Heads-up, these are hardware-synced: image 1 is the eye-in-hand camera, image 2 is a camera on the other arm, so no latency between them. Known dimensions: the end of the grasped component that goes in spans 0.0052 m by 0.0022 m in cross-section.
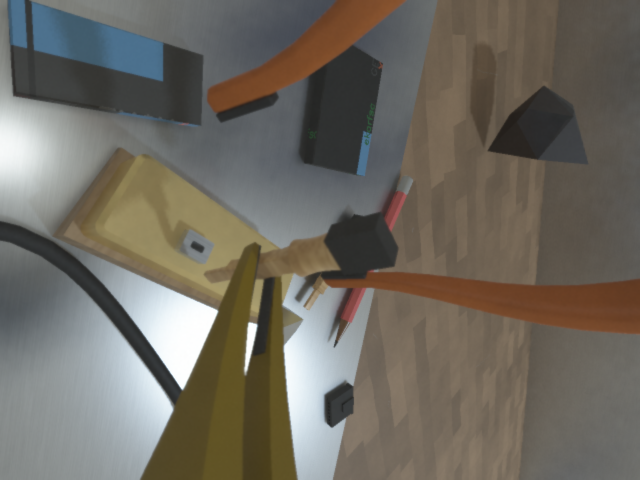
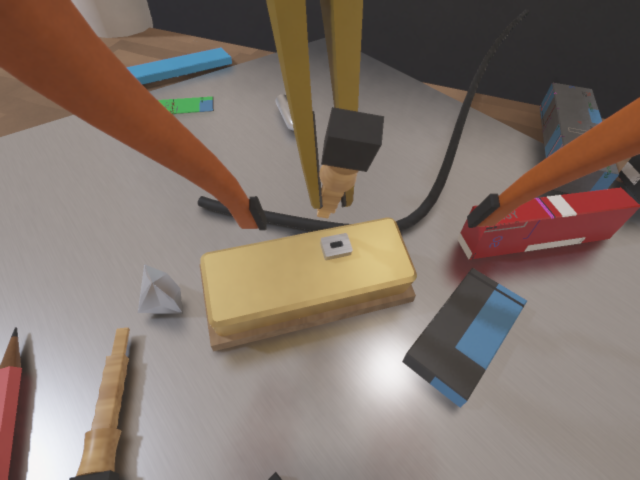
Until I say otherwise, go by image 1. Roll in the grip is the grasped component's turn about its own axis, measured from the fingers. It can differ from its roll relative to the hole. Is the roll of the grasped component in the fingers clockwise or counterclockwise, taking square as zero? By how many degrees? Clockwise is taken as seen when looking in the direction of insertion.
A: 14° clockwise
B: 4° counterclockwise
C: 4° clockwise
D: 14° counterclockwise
A
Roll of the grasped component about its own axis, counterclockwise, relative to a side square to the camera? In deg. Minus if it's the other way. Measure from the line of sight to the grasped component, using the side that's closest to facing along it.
+35
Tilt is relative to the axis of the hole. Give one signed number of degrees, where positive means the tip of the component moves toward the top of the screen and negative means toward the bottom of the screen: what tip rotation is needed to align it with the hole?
11
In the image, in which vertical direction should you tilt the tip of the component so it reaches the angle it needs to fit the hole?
Up
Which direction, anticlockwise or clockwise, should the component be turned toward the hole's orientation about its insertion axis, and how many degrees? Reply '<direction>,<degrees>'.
anticlockwise,21
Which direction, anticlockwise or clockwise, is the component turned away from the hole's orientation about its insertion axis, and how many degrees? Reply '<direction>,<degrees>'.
clockwise,21
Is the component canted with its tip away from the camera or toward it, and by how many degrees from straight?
Tip toward the camera, 8°
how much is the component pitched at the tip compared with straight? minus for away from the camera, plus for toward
+8°
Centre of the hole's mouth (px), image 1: (197, 247)
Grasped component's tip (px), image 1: (208, 277)
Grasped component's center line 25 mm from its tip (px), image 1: (258, 266)
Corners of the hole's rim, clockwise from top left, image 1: (193, 240), (205, 247), (202, 253), (189, 246)
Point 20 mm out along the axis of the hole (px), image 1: (227, 246)
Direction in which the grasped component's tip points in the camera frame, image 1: [-0.83, 0.20, 0.52]
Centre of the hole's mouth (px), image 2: (336, 244)
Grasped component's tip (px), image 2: (322, 215)
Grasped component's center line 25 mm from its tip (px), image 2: (330, 194)
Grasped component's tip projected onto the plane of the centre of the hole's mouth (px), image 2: (320, 226)
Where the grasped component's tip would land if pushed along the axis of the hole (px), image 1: (195, 276)
